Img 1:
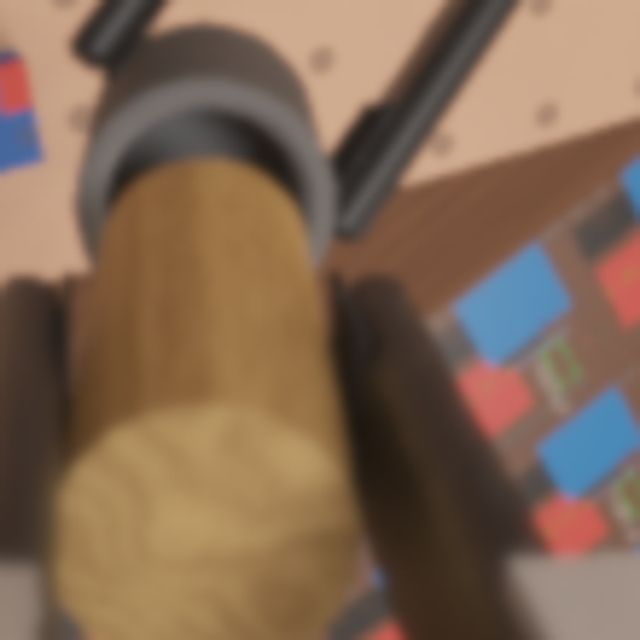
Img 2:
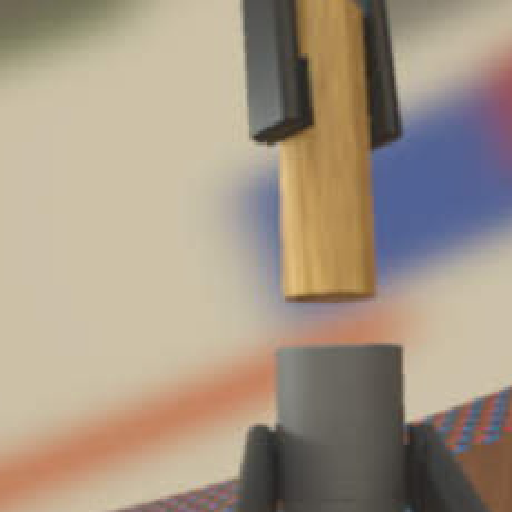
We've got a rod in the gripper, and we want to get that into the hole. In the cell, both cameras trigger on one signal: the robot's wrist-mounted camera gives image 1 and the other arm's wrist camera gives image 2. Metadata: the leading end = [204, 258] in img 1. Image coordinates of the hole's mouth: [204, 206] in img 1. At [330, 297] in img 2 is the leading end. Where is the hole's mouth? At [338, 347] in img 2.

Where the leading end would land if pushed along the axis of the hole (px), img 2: [331, 347]
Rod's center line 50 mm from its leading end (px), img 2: [321, 58]
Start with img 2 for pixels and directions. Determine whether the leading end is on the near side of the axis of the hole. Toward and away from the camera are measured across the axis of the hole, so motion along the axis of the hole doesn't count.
No
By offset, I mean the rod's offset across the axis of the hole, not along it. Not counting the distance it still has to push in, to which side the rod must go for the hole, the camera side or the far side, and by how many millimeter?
To the camera side, 2 mm.
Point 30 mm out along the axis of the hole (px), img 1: [205, 306]
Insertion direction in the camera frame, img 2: [0.02, 0.97, -0.23]
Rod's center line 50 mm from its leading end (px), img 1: [204, 479]
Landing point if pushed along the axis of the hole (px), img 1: [203, 229]
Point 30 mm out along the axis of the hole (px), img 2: [333, 193]
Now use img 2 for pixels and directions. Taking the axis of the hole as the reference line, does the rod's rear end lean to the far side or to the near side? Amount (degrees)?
0°
